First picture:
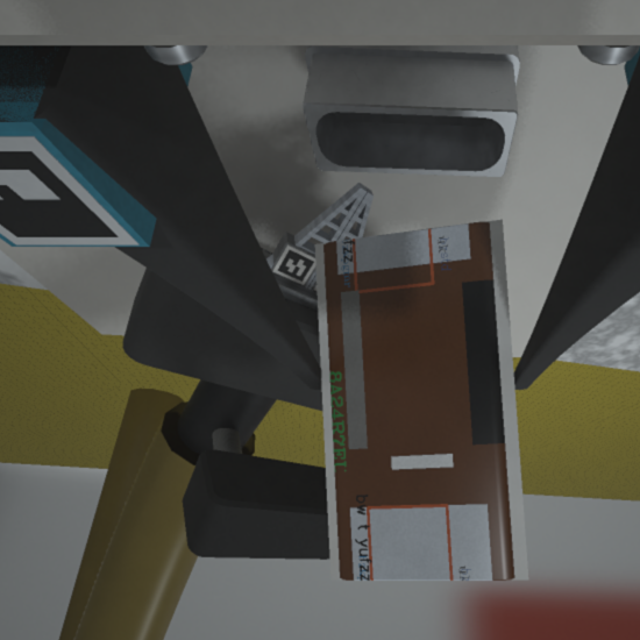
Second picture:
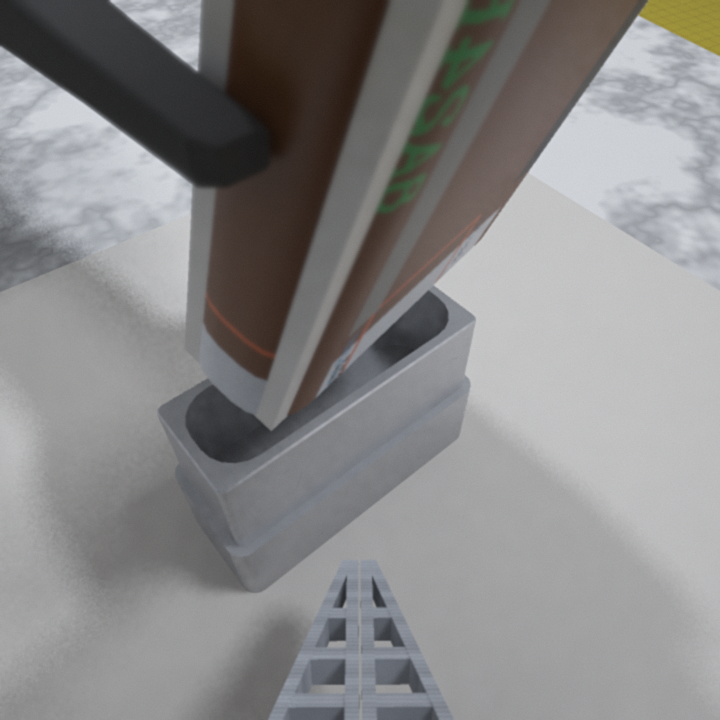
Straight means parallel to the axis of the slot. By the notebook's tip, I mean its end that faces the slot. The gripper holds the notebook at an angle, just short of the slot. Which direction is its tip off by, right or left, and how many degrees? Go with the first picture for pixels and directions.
Left, 6 degrees

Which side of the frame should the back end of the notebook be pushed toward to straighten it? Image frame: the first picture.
Left

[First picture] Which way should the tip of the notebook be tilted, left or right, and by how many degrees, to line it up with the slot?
Right, 6 degrees

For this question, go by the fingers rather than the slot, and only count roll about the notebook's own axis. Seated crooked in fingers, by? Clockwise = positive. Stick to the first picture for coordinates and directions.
-10°

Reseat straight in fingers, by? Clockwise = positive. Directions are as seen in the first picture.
+10°

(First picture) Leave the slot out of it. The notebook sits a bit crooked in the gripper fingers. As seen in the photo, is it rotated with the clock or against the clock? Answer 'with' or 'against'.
against

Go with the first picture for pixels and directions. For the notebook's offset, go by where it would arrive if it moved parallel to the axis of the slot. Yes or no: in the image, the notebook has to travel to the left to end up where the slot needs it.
Yes

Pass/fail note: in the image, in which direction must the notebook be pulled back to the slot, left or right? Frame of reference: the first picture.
Left

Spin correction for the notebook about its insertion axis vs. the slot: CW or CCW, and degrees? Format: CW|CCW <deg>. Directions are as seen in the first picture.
CW 12

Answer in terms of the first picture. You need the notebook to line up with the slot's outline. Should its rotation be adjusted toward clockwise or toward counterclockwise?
It should be adjusted toward clockwise.

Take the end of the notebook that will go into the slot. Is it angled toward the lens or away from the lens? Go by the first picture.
Toward the lens

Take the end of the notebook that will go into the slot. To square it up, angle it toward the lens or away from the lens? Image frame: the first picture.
Away from the lens

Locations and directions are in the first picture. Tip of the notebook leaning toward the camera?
Yes

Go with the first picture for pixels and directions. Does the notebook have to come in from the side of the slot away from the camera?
Yes

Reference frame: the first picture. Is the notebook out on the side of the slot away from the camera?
Yes
